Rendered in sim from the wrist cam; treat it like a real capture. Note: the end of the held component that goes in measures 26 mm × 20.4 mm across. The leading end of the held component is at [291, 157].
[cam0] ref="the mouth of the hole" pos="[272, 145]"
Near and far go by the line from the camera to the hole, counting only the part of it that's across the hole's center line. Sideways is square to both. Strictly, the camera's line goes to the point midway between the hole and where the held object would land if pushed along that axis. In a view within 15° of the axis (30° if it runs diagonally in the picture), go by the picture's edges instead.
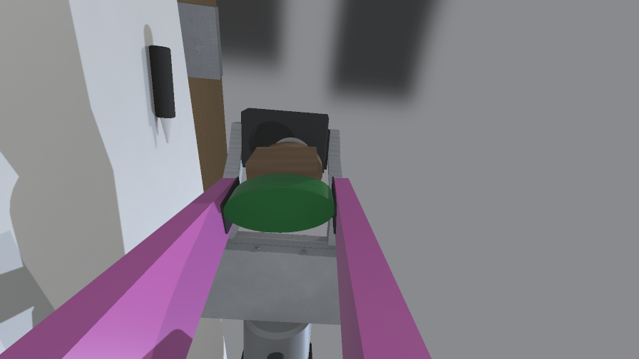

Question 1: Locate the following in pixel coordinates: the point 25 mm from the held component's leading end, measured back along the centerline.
[288, 171]
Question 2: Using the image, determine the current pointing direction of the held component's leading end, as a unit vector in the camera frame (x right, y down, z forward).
[-0.03, -0.37, 0.93]
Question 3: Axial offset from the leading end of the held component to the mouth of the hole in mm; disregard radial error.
3.8 mm
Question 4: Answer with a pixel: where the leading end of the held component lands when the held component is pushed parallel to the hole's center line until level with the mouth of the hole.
[291, 155]
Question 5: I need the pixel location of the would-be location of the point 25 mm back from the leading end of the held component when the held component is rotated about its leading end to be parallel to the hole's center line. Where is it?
[287, 170]
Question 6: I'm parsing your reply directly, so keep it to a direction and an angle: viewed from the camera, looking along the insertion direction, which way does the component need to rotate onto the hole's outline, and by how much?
clockwise 5°
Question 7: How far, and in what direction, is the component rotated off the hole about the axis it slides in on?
5 degrees counterclockwise
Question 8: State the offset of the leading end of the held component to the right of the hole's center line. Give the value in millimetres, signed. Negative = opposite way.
13.7
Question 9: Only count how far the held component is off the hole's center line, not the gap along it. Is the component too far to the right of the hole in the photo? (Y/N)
Y
